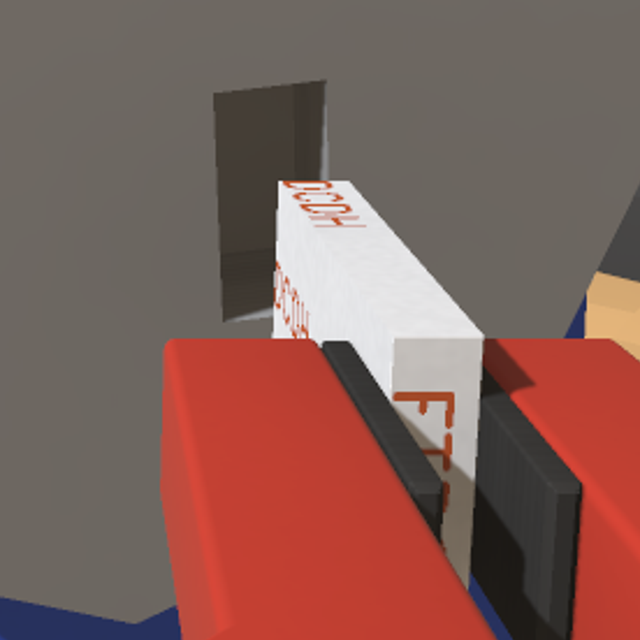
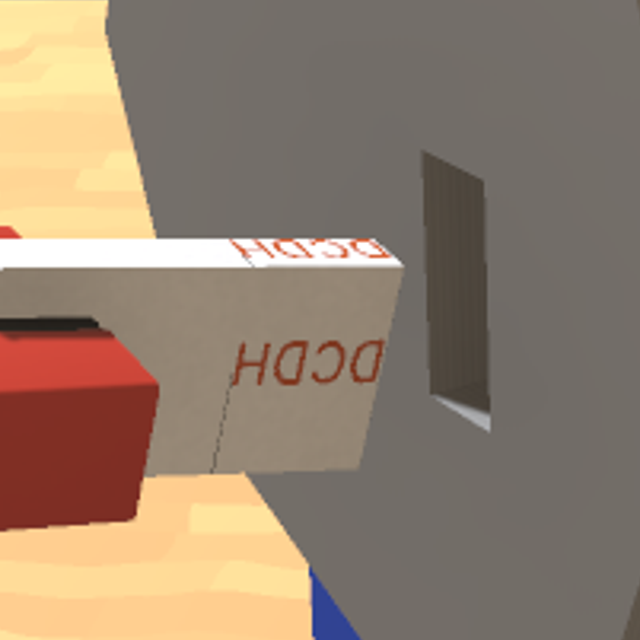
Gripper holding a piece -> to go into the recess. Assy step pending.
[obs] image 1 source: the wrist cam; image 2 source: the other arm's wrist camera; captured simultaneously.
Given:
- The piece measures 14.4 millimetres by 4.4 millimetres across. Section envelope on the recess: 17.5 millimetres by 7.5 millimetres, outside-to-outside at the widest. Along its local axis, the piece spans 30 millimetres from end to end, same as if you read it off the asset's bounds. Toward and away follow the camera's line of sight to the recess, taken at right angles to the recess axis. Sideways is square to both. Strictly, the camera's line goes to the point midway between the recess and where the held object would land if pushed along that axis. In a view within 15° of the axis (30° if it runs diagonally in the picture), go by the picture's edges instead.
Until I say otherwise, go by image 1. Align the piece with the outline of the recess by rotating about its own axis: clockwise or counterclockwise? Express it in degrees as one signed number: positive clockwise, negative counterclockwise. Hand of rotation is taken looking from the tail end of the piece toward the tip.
-6
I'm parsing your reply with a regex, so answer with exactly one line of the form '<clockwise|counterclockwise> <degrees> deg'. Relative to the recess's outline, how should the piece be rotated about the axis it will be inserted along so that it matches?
counterclockwise 6 deg
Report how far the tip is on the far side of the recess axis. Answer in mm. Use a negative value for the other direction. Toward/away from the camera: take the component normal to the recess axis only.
2.4
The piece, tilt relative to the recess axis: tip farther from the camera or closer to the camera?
Farther
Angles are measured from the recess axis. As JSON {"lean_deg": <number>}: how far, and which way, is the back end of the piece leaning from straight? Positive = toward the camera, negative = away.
{"lean_deg": 13}
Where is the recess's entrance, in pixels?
[273, 204]
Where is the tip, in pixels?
[308, 289]
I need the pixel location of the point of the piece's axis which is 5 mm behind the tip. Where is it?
[325, 314]
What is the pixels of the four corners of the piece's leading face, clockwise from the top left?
[278, 180], [348, 180], [338, 395], [270, 395]
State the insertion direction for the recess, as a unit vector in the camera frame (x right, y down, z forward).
[-0.07, -0.40, 0.92]
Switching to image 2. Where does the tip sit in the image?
[366, 354]
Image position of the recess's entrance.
[456, 291]
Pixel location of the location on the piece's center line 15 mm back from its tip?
[158, 358]
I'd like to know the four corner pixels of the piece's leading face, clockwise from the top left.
[373, 238], [405, 265], [359, 469], [328, 439]
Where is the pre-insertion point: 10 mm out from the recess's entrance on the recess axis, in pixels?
[323, 327]
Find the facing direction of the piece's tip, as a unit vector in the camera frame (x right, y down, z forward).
[0.90, -0.04, 0.43]
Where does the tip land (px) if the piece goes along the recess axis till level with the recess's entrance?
[461, 328]
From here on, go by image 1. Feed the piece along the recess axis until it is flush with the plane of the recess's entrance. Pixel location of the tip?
[281, 234]
